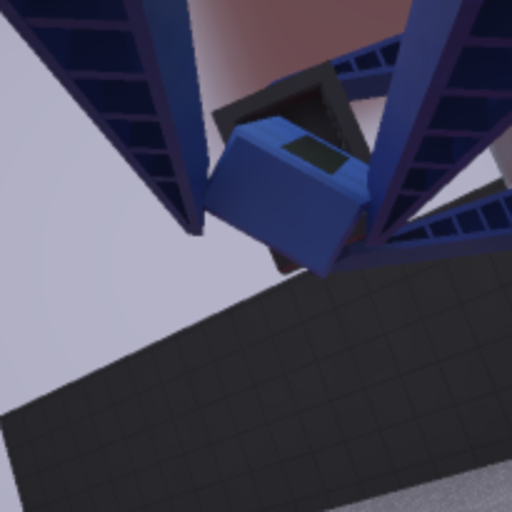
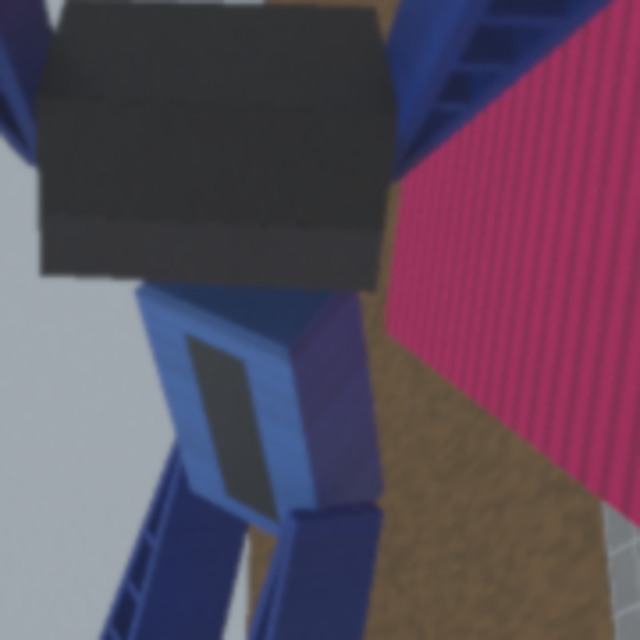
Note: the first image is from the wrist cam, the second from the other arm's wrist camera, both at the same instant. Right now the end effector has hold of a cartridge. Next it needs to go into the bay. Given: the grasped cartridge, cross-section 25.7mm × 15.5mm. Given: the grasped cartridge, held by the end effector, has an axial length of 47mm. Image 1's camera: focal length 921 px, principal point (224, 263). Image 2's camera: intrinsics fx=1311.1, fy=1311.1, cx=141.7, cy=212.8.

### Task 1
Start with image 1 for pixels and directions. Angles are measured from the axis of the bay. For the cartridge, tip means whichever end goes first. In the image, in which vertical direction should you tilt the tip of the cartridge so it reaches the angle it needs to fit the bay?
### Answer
Down
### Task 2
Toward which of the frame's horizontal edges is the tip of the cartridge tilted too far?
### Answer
Toward the top edge
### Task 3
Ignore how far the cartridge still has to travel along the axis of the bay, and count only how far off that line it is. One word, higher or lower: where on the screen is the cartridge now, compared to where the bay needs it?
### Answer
lower
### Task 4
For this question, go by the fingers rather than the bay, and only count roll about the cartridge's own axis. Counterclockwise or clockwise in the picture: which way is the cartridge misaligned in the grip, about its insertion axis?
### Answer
clockwise
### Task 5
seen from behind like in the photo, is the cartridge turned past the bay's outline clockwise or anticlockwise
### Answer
anticlockwise
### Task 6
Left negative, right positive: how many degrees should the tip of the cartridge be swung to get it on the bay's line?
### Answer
-6°
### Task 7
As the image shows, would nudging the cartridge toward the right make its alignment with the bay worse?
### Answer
Yes
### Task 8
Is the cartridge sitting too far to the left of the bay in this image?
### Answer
No
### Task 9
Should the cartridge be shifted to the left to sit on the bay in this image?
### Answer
Yes
